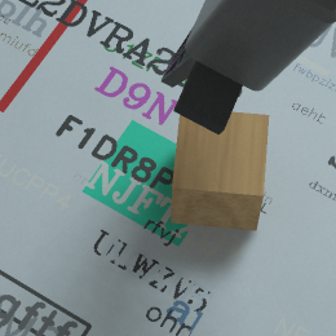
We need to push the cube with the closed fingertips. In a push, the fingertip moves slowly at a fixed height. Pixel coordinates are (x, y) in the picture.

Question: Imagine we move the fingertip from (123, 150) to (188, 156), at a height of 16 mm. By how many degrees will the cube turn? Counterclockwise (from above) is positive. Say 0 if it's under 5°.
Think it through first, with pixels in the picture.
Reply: In the picture, it goes mostly right.
The center of mass is at (219, 170).
The push's line passes above the center of mass.
Pushing right, above the center of mass, turns it clockwise.
Answer: -16
